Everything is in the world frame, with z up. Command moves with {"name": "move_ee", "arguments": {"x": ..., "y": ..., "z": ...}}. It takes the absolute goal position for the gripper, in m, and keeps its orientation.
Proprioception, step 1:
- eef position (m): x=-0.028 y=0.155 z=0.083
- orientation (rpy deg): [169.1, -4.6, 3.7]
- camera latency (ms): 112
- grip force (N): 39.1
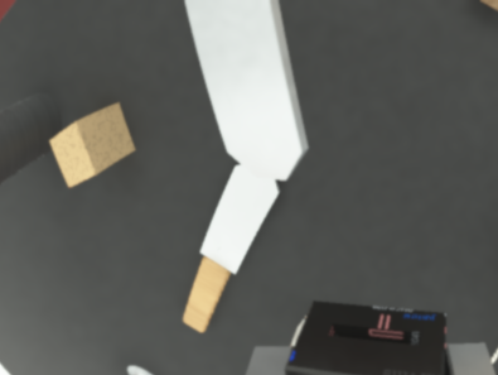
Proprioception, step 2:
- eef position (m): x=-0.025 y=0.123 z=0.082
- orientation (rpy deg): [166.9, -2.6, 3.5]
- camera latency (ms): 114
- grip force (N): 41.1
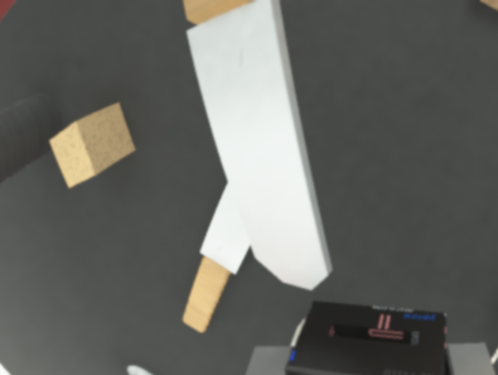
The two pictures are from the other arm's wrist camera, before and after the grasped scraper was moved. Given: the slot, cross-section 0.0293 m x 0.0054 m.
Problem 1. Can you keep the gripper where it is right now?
{"name": "move_ee", "arguments": {"x": -0.025, "y": 0.123, "z": 0.082}}
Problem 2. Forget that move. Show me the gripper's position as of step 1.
x=-0.028 y=0.155 z=0.083
